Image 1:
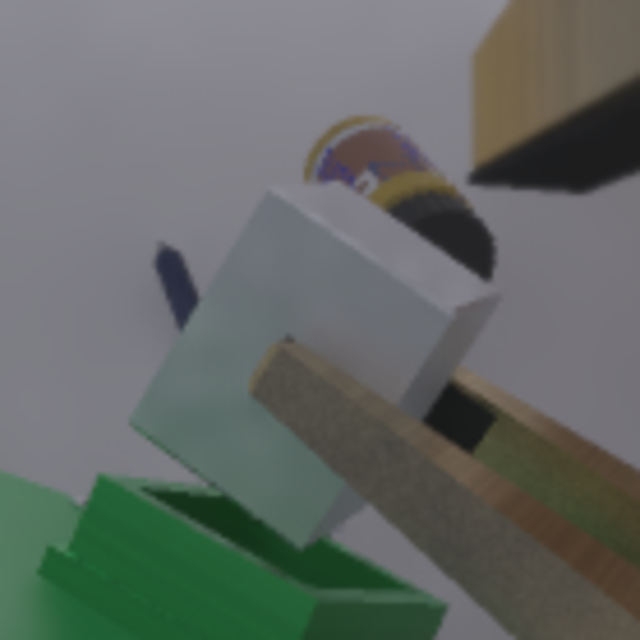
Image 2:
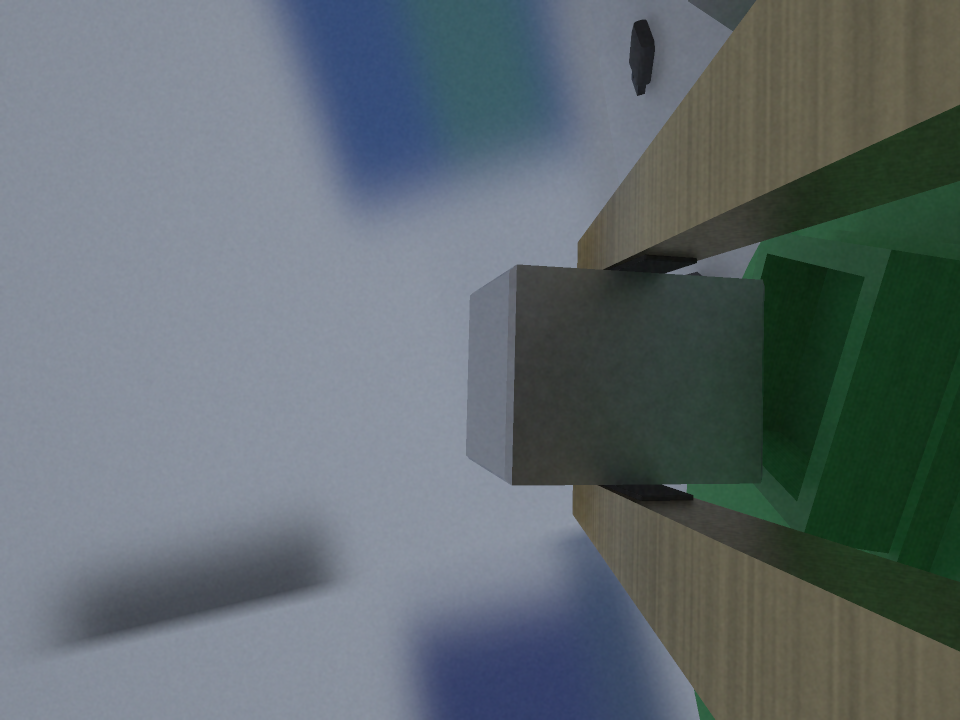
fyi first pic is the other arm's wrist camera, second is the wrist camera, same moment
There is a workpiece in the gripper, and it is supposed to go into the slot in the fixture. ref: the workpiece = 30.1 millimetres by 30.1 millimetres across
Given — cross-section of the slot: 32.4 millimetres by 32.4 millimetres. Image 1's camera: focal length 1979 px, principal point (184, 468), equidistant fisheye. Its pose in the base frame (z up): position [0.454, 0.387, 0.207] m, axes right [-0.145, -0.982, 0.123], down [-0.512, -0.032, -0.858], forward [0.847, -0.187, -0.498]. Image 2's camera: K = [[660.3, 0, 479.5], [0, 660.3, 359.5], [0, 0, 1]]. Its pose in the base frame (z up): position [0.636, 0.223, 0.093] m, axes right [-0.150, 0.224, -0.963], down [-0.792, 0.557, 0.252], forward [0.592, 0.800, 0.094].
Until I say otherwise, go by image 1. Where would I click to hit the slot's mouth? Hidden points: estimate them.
(279, 540)

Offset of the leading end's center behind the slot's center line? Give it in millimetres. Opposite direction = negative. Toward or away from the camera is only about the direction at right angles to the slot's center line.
-2.1

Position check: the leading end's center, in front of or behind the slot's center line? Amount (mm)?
in front, 2.1 mm

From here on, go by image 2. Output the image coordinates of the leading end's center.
(711, 380)

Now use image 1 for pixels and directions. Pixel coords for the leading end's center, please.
(248, 470)

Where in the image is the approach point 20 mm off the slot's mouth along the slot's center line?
(333, 414)

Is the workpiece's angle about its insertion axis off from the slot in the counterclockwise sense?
Yes.

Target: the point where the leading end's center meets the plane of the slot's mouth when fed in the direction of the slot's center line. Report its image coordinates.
(226, 520)

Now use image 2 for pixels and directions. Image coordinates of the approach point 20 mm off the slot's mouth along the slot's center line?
(657, 344)

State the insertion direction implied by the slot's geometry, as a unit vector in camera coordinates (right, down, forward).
[0.99, 0.15, 0.01]

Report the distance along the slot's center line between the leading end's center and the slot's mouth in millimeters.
7.9 mm

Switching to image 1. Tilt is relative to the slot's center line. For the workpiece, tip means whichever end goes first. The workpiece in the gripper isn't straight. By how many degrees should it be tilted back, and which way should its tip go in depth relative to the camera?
10°, tip toward the camera

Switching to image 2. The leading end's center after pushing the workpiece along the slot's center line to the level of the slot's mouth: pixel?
(756, 388)

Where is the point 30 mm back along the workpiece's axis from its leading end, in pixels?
(542, 376)

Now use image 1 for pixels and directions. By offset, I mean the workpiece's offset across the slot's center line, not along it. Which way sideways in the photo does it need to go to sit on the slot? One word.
right

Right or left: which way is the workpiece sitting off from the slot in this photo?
left

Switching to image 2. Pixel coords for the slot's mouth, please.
(780, 363)
